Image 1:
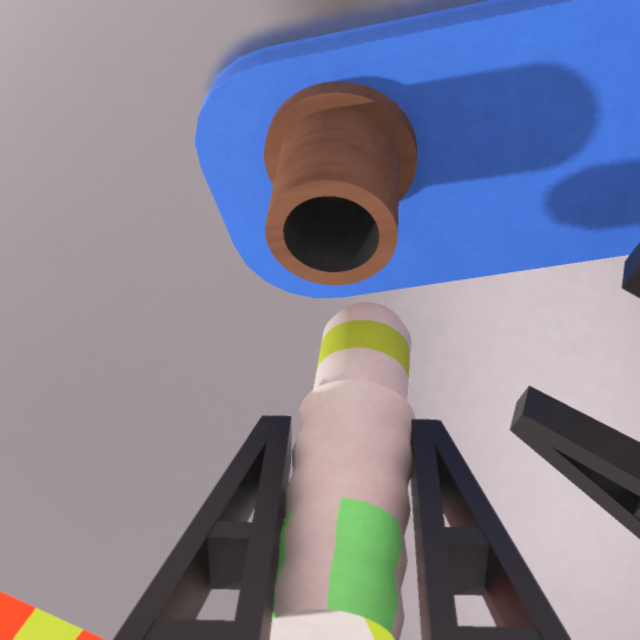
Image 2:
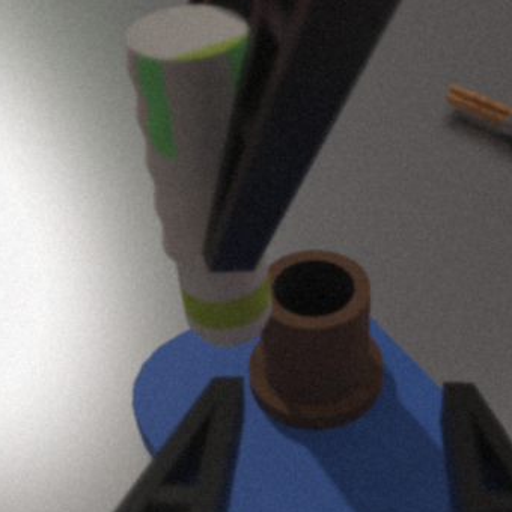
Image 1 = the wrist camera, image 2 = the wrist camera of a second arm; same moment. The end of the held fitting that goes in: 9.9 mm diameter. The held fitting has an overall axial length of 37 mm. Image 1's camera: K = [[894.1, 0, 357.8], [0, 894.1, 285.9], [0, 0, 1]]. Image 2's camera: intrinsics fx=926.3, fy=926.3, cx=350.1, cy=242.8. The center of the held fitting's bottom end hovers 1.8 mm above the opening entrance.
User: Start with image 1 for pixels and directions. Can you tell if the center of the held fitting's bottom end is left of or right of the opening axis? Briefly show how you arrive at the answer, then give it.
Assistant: Tip at (368, 327), opening at (331, 235)
Gap along the axis ≈ 1.8 mm
Pushed straight in, it lands at (369, 316)
Its miss has a component of 45.0 px right
Scale that way ≈ 9.01 px/mm
Offset = 45.0 / 9.01 = 5.0 mm
=> Right
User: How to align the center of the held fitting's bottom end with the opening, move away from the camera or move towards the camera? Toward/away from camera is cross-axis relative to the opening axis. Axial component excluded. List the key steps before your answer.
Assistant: Image 1: tip at (368, 327), opening at (331, 235)
Image 2: tip at (230, 323), opening at (313, 287)
Let g be the gap along the axis, d the offset away from image 1's camera, and s the offset to the right in image 1
s ≈ 5.0 mm
In image 1 it looks 9.8 mm out along the axis: 0.62 g + 0.78 d - 0.03 s = 9.8
In image 2 it looks -3.9 mm out along the axis: 0.72 g - 0.16 d - 0.67 s = -3.9
Solving: g = 1.8 mm, d = 11.4 mm
=> Towards
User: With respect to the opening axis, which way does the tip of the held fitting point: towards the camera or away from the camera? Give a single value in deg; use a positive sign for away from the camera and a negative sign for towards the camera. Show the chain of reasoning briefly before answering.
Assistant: Tip at (368, 327)
30 mm back along its center line: (339, 565)
If it were straight, that would be at (353, 562)
The difference has a component of 3.8 px away from the camera
At about 6.12 px/mm, that's 3.8 / 6.12 = 0.6 mm
Its back end leans asin(0.6 / 30) = 1° that way, so its tip points towards the camera
=> -1
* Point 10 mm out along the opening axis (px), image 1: (323, 298)
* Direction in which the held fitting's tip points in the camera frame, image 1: [0.09, -0.67, 0.73]
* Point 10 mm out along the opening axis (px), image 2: (311, 226)
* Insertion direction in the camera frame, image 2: [0.00, 0.76, 0.66]
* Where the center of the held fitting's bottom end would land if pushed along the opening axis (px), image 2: (232, 334)
